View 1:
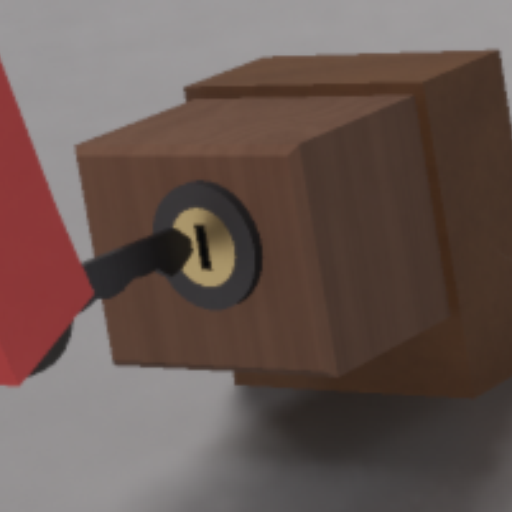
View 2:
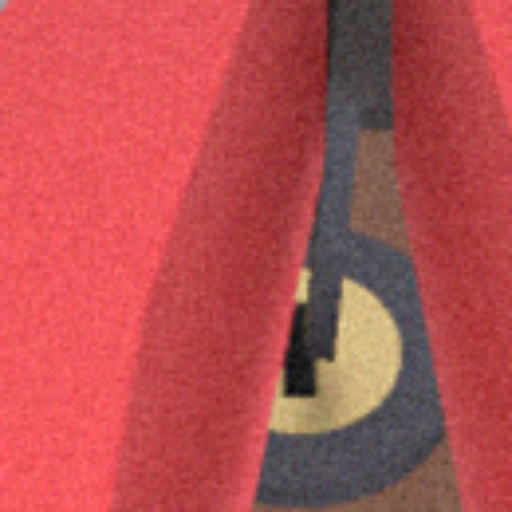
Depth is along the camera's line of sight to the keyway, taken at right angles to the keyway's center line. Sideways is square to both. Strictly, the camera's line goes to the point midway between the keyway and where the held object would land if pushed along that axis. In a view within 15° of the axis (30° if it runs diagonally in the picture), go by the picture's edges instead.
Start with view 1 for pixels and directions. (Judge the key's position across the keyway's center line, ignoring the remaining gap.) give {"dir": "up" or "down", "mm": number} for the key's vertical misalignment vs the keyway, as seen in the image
{"dir": "up", "mm": 1}
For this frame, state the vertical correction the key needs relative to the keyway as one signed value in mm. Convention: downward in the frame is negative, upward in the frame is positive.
-1 mm
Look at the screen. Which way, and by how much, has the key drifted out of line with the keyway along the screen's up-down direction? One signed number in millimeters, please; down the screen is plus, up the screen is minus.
-1 mm
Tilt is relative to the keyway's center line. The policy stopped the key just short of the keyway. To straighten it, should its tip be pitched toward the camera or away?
Its tip should be pitched away from the camera.
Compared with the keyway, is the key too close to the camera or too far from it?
Too far
